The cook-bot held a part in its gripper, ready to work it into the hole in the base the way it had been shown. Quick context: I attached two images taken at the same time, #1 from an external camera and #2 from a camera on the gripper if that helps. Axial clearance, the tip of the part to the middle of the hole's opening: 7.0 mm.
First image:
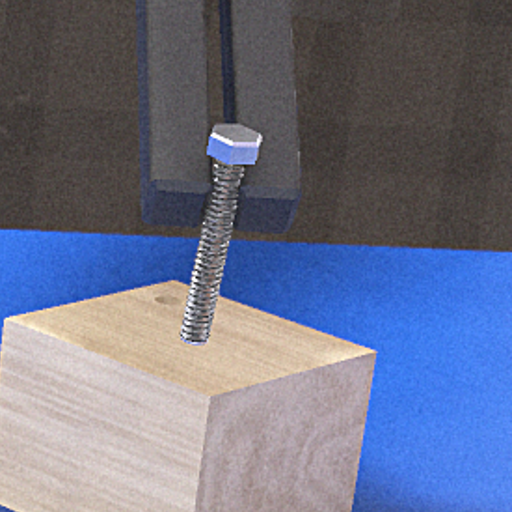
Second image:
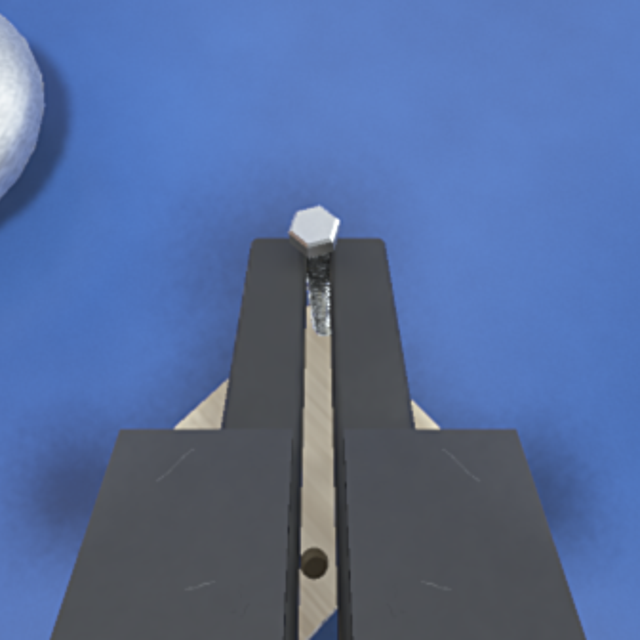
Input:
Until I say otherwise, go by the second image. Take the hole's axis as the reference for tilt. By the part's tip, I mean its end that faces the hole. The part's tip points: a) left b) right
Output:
b
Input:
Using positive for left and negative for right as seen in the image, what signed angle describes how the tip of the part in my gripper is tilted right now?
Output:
-2°
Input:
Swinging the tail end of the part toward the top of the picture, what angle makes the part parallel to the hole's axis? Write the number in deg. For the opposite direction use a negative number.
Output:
-9
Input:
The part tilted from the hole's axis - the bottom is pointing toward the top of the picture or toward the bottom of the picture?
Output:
down
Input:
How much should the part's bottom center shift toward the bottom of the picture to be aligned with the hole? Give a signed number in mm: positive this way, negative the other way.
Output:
+44
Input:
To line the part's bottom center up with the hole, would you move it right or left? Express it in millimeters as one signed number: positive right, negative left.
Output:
-2
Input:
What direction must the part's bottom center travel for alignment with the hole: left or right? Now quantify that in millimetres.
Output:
2 mm left
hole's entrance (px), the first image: (169, 300)
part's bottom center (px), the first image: (193, 339)
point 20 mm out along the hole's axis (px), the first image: (184, 192)
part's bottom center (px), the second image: (324, 326)
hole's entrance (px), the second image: (314, 563)
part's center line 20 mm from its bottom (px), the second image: (319, 275)
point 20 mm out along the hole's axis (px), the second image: (311, 554)
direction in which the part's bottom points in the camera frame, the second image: [0.06, 0.61, 0.79]
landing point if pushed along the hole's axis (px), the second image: (324, 337)
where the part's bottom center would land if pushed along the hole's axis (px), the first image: (188, 379)
